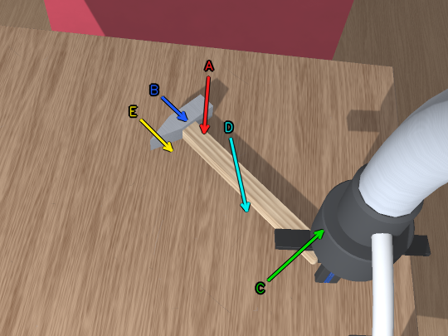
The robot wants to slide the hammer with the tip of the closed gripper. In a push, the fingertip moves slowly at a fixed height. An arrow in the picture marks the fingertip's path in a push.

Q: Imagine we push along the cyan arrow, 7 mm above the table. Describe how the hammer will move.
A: It slides, and turns clockwise by about 20° (seen from above).
